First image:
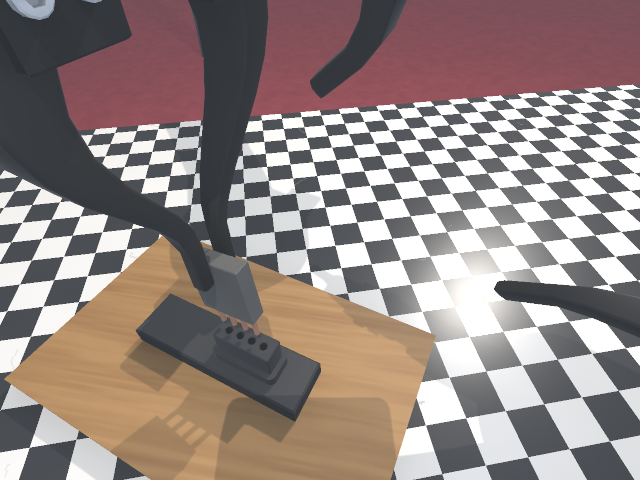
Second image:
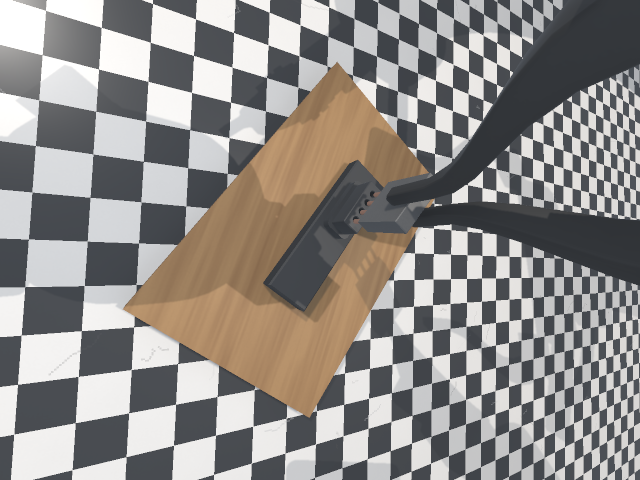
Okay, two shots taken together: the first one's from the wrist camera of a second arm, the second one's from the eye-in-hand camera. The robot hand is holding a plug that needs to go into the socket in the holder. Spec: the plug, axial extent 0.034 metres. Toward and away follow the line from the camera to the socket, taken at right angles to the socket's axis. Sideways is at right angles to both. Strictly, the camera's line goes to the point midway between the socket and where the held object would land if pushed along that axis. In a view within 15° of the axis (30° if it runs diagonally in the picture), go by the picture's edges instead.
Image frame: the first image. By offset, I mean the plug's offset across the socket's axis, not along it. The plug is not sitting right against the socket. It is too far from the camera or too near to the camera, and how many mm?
Too far from the camera, by 3 mm.

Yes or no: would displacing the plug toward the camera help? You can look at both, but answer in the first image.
Yes

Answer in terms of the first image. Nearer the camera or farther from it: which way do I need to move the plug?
Nearer the camera.

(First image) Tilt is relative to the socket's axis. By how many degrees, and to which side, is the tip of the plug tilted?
3° to the right

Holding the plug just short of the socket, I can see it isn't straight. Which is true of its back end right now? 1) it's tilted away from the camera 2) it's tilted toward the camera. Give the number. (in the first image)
1

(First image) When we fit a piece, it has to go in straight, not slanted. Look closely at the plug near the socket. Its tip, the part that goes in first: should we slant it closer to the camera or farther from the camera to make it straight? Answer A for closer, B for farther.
B

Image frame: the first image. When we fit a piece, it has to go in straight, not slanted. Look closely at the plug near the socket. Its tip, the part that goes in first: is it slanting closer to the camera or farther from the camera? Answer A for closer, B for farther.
A

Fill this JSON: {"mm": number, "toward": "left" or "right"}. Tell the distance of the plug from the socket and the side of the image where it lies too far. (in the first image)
{"mm": 1, "toward": "left"}

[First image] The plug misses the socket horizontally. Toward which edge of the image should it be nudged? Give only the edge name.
right

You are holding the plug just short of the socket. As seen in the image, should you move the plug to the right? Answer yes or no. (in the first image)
Yes
